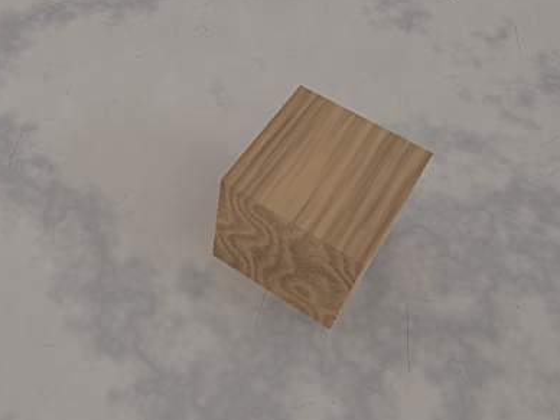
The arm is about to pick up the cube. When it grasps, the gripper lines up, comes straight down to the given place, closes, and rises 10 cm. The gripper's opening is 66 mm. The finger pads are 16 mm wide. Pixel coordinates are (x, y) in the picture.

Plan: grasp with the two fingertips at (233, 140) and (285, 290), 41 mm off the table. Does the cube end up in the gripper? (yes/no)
no
